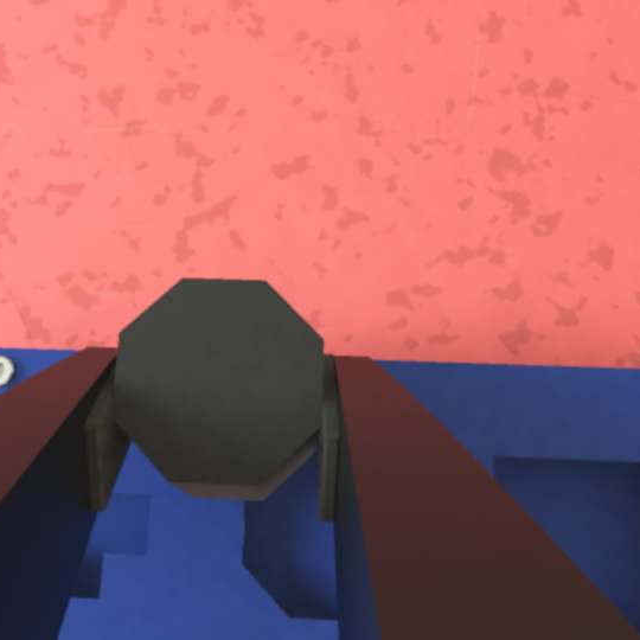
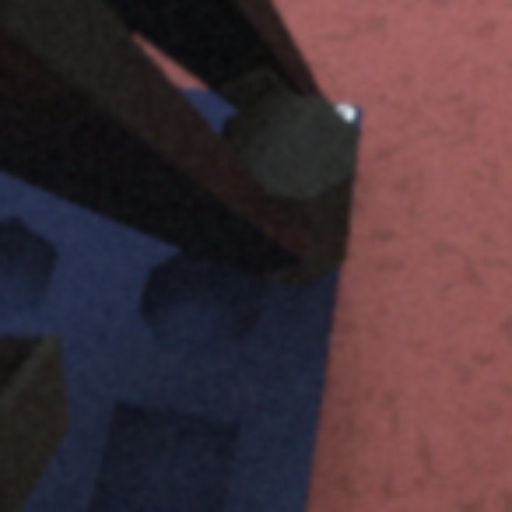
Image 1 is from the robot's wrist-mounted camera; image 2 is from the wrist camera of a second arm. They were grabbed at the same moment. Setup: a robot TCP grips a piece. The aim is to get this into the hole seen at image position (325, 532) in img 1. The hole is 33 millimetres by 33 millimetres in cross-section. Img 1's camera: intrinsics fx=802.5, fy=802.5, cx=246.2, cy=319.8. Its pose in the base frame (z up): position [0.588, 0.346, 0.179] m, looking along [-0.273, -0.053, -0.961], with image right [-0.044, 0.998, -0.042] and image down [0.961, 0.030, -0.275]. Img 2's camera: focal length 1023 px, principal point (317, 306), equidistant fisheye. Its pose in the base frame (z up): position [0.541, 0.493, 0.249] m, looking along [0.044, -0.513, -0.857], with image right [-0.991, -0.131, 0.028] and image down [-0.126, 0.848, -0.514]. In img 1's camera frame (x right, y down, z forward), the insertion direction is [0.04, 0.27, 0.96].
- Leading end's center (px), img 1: (233, 417)
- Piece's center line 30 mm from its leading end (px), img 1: (222, 388)
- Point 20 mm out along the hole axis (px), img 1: (331, 530)
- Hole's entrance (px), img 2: (202, 298)
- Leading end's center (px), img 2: (290, 234)
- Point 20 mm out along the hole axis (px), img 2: (196, 257)
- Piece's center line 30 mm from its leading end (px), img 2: (291, 165)
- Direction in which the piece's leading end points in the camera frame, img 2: [-0.03, 0.51, 0.86]
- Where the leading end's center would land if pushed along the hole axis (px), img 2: (290, 249)
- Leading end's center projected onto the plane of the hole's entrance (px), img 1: (235, 423)

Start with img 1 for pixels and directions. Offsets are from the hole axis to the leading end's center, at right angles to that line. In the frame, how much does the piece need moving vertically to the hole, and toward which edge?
22.1 mm, toward the bottom edge

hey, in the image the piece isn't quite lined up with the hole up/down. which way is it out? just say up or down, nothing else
up

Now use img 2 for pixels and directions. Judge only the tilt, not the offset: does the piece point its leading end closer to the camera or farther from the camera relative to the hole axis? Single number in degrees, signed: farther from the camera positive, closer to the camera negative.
0.0
